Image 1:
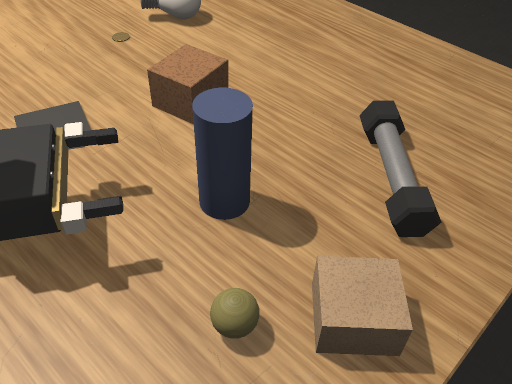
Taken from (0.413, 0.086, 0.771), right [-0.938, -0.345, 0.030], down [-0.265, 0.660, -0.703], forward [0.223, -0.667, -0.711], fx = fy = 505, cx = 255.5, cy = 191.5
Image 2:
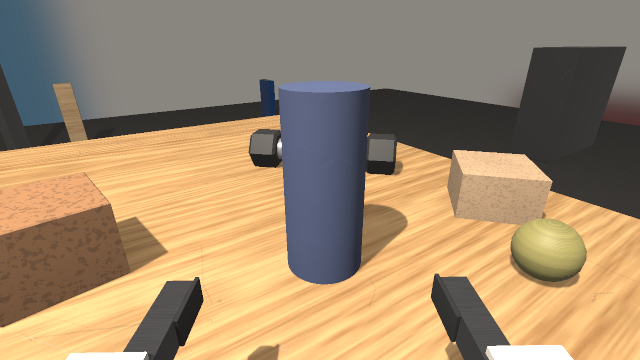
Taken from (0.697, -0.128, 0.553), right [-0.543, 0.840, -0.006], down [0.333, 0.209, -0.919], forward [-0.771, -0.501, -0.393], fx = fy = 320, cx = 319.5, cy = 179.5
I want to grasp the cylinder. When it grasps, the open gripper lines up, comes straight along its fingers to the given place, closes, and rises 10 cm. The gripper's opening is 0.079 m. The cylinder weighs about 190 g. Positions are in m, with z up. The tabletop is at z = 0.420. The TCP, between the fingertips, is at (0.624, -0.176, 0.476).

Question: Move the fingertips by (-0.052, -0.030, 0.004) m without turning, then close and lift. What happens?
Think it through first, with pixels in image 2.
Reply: Open fingertips: (247, 199) and (402, 197)
Their height above the table: 0.060 m
Way in: clear.
Between the pads: nothing. They close 0.005 m short of it.
Answer: The fingers miss it, and close on air.

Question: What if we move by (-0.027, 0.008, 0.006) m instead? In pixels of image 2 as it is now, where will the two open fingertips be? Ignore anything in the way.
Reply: (272, 242) and (475, 239)

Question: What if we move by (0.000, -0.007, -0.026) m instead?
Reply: (200, 335) and (404, 331)
